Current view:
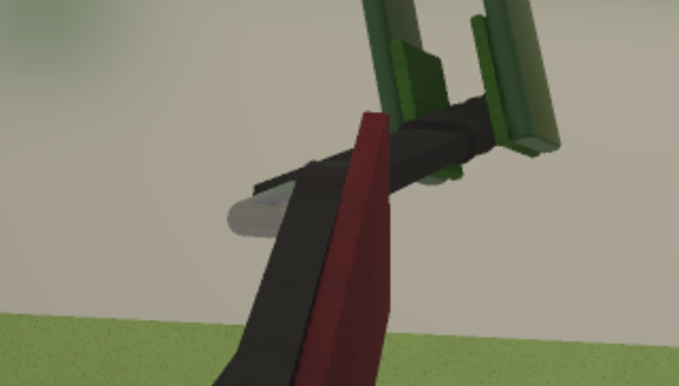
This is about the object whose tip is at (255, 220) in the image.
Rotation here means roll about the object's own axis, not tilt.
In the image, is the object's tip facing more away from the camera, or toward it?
toward
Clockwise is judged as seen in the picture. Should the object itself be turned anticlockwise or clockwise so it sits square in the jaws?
anticlockwise
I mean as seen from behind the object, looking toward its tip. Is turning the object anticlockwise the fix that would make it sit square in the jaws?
no
